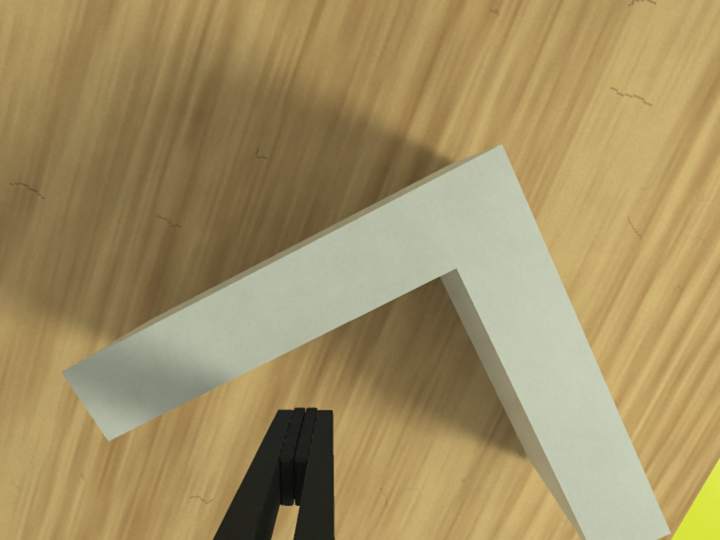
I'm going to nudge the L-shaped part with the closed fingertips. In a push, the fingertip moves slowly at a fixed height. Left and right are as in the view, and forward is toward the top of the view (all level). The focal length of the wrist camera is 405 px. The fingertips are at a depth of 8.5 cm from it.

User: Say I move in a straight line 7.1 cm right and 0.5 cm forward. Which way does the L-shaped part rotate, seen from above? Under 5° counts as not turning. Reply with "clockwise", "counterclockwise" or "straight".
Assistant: counterclockwise

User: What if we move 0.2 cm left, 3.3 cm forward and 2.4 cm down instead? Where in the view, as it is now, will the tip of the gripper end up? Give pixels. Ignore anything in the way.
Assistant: [308, 253]

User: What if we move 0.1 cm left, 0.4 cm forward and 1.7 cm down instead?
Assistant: [312, 373]
